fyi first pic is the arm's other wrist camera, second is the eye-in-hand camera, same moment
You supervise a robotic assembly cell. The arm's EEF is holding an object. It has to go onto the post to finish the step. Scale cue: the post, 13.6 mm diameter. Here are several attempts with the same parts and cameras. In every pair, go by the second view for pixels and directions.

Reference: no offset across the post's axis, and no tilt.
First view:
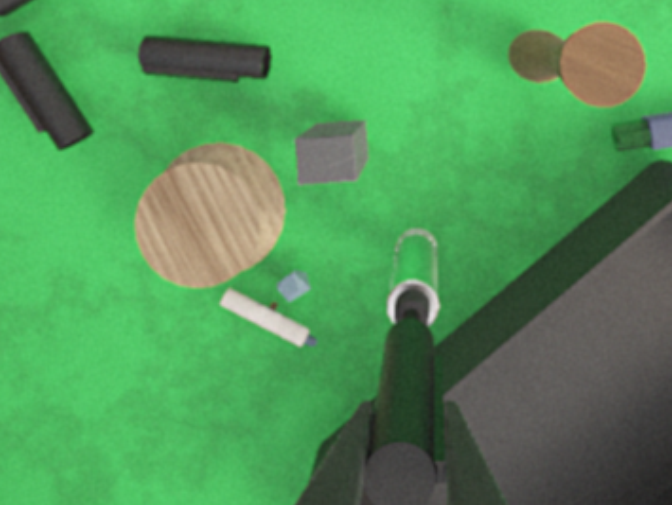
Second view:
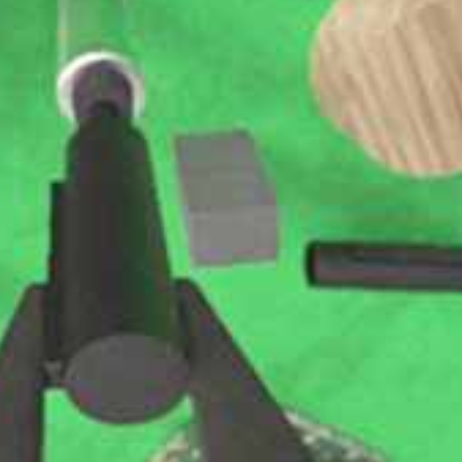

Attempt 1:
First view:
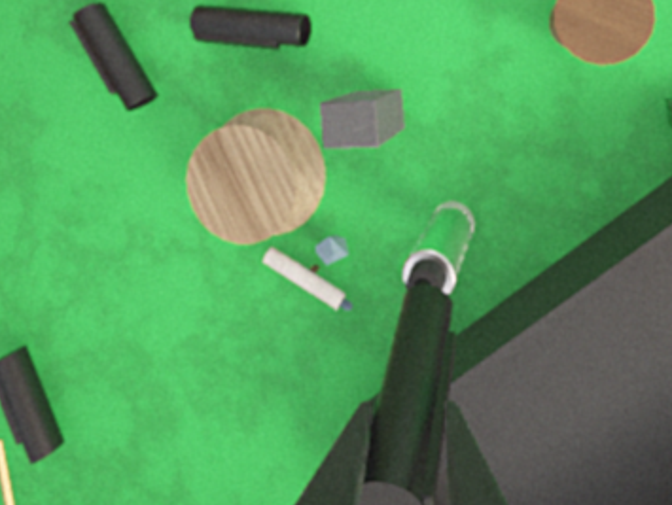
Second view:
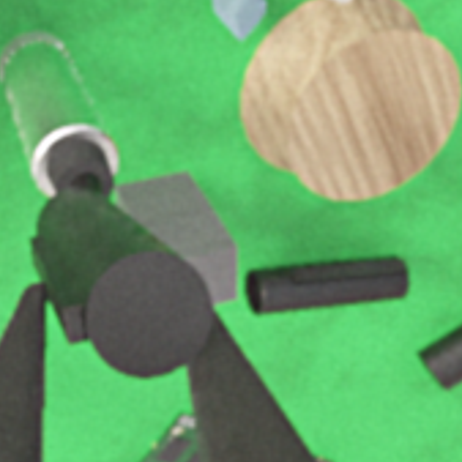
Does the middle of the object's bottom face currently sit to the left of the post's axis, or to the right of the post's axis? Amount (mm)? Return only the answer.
Left, 5 mm
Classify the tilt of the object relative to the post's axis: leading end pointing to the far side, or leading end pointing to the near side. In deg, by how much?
Far side, 22°
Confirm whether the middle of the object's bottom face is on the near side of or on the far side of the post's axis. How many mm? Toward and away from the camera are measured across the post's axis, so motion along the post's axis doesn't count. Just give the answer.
0 mm
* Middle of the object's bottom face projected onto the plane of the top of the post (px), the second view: (70, 209)
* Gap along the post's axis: 6 mm
